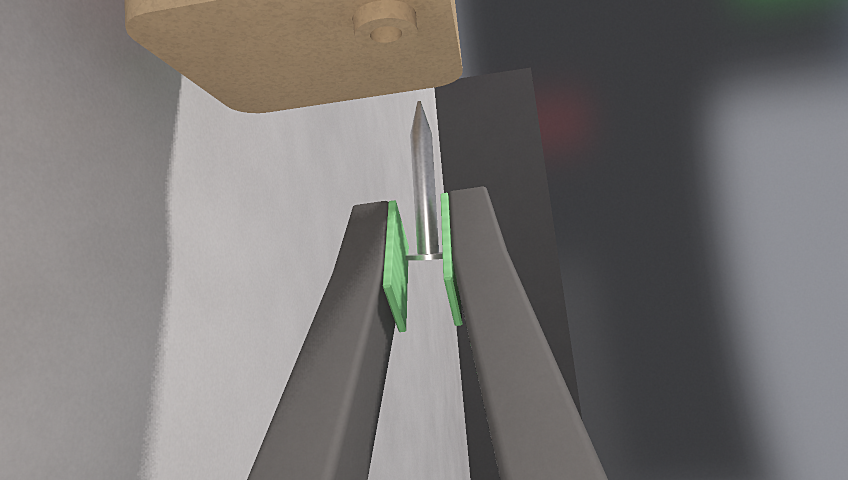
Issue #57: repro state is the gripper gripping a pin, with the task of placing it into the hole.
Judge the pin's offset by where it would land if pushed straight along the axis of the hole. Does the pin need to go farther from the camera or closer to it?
Closer to the camera, by 25.4 mm.

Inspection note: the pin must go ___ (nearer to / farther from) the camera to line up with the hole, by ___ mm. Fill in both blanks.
Nearer to, 25.4 mm

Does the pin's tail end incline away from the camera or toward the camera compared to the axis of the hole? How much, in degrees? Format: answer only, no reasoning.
away, 8°

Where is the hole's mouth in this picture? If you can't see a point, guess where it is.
(386, 34)

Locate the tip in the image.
(419, 101)

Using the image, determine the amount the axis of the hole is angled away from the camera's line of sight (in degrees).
62°

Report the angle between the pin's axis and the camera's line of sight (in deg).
77°

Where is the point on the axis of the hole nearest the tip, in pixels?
(386, 41)

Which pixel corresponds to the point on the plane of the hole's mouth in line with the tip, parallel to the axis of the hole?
(418, 95)

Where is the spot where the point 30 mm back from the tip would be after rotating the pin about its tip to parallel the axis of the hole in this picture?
(434, 252)
